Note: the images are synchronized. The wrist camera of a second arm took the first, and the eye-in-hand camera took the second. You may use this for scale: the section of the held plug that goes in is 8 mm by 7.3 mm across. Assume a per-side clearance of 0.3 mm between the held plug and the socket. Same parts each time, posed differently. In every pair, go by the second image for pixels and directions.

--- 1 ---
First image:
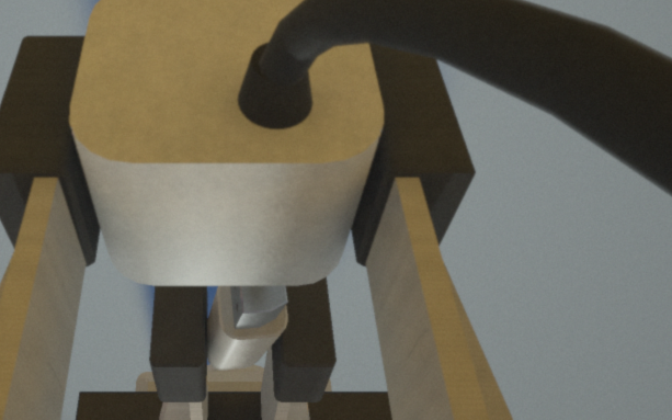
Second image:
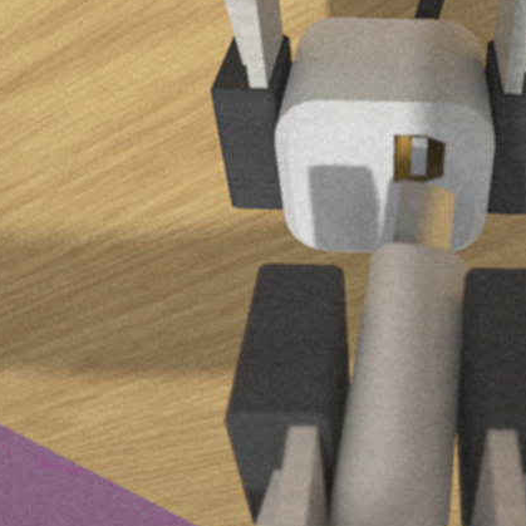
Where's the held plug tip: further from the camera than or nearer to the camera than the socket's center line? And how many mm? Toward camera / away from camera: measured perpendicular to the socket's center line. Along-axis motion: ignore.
1.4 mm nearer
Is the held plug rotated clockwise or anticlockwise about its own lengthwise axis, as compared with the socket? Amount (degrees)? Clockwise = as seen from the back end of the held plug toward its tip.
6° clockwise
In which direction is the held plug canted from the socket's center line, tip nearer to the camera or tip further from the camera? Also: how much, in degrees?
9° nearer
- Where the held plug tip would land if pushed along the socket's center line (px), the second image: [424, 151]

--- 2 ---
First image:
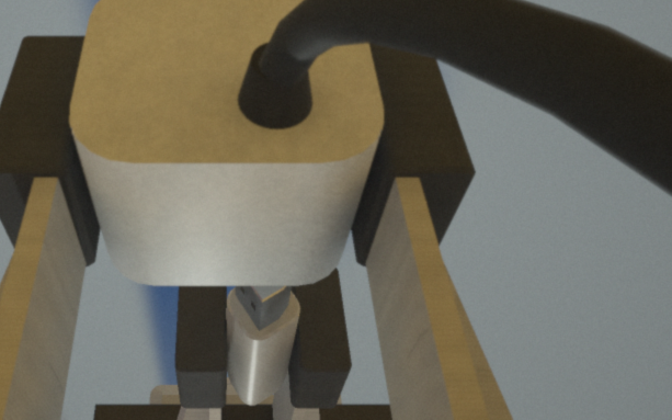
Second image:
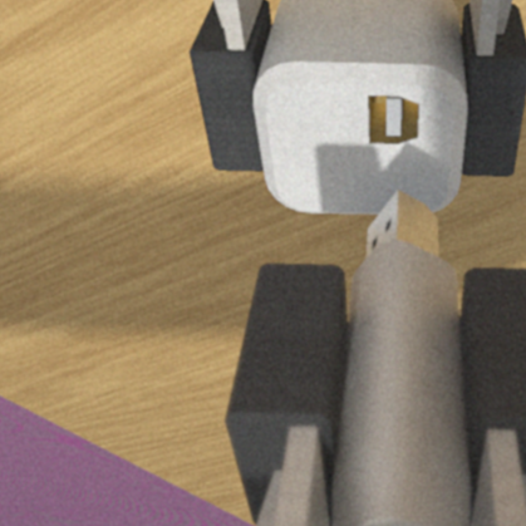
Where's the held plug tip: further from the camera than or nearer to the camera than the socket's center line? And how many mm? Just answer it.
3.8 mm further
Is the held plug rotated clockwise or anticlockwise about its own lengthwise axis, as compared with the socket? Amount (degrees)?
31° clockwise
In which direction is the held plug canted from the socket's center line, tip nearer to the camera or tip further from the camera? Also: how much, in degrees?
2° further
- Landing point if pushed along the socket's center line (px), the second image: [405, 141]

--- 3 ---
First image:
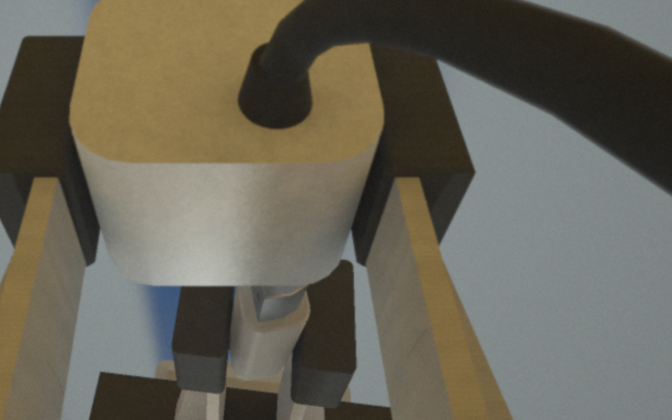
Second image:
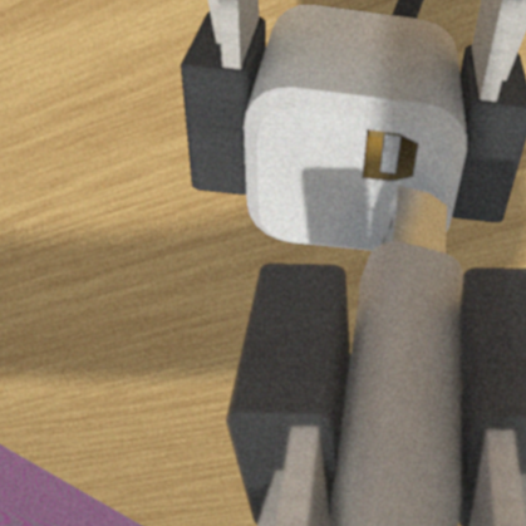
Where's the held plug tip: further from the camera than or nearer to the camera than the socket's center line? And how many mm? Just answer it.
1.0 mm further
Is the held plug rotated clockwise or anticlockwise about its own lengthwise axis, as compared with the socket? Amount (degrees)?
10° clockwise
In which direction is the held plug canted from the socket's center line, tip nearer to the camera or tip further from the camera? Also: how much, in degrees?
4° nearer
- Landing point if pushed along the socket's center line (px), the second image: [415, 163]

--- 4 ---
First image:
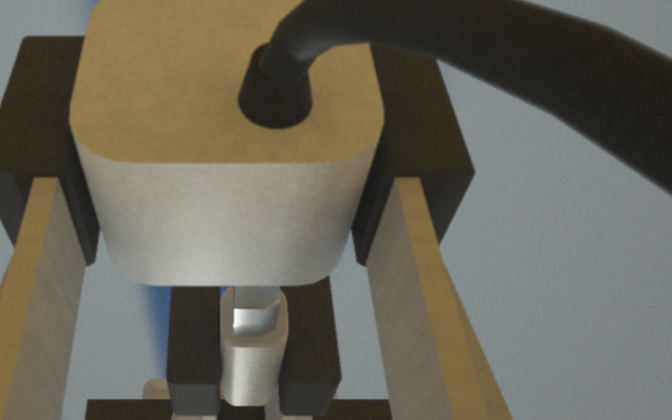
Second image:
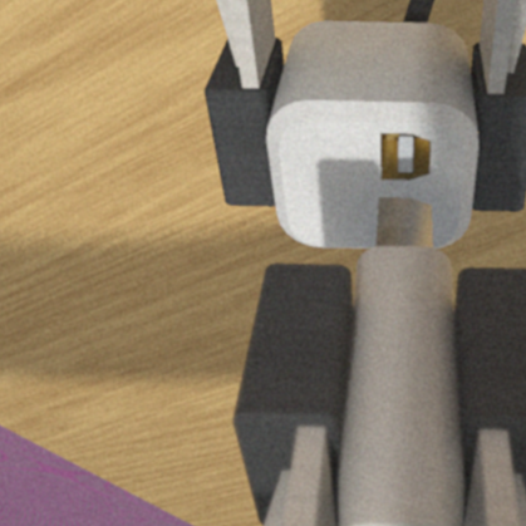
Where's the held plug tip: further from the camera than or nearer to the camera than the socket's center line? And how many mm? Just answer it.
0.0 mm
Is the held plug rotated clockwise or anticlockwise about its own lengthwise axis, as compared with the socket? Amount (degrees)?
0°
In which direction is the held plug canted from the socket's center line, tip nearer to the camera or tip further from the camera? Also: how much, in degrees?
0°
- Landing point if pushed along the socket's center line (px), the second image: [405, 157]

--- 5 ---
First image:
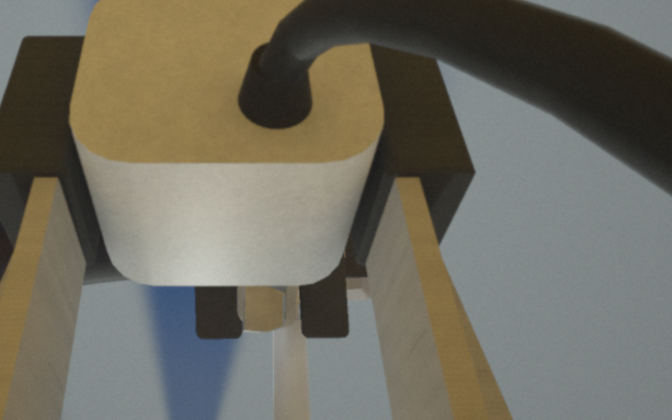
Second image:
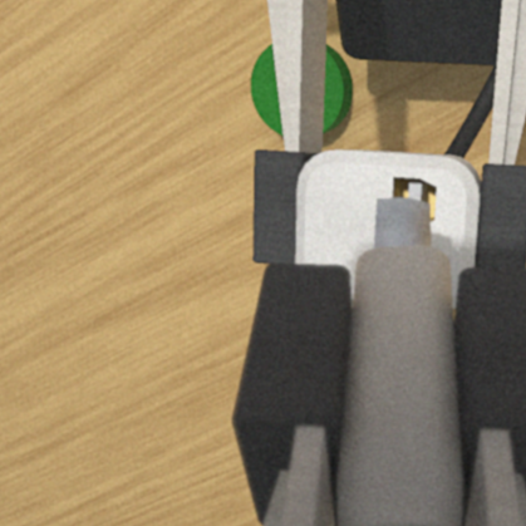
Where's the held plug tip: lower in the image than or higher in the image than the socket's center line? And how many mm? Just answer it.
0.5 mm lower
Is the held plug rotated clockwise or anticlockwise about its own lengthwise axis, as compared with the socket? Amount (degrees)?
4° anticlockwise
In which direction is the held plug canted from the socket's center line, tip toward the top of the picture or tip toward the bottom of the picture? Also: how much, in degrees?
32° up
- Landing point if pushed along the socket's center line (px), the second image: [423, 205]

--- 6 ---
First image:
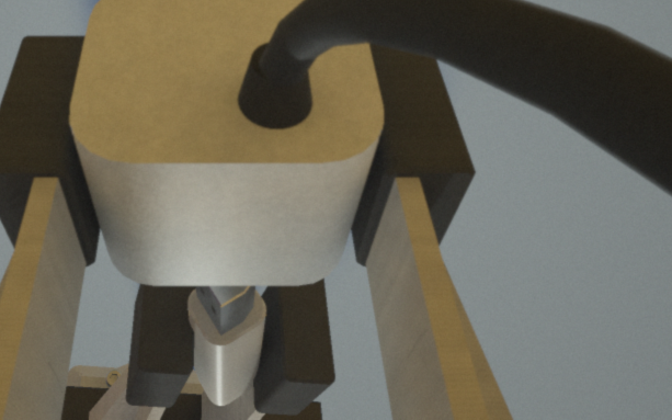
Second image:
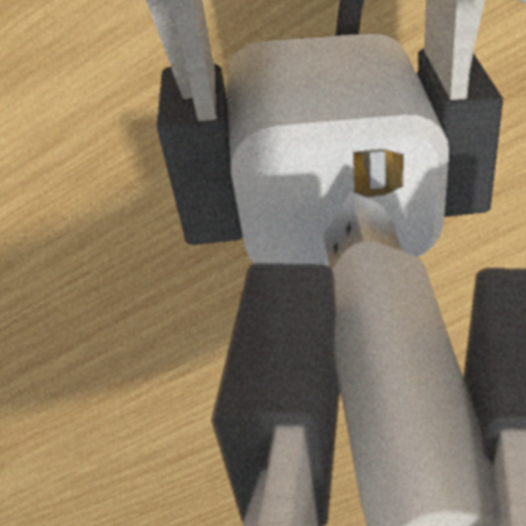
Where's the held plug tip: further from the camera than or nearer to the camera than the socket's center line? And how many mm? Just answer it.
1.2 mm nearer
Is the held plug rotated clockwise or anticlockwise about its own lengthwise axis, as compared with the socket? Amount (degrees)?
32° clockwise
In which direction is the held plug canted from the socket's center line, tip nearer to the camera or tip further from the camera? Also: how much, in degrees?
0°
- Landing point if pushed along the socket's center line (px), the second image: [347, 175]
